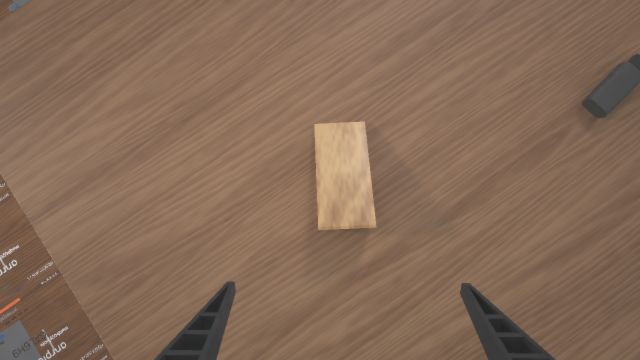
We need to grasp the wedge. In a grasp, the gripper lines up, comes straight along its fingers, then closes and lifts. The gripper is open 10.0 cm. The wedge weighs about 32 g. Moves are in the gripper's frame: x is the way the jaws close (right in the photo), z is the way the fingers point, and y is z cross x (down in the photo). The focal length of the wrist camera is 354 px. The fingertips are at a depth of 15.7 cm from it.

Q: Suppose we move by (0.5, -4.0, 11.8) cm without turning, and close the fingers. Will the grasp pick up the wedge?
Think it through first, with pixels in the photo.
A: Open fingertips: (275, 125) and (418, 125)
Their height above the table: 2.8 cm
Way in: clear.
Between the pads: nothing. They close 2.4 cm to the side of it.
Answer: No.

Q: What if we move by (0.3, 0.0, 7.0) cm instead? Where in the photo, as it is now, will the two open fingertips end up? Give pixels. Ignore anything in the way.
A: (266, 209) and (426, 209)

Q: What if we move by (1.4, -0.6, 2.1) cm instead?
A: (271, 247) and (476, 248)

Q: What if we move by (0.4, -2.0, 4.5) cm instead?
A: (258, 198) and (444, 199)

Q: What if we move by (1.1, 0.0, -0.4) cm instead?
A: (258, 293) and (489, 294)

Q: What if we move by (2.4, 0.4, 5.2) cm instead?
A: (297, 230) and (470, 231)

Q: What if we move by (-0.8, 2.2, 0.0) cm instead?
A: (222, 322) and (435, 324)

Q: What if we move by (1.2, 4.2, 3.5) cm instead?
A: (277, 302) and (449, 303)
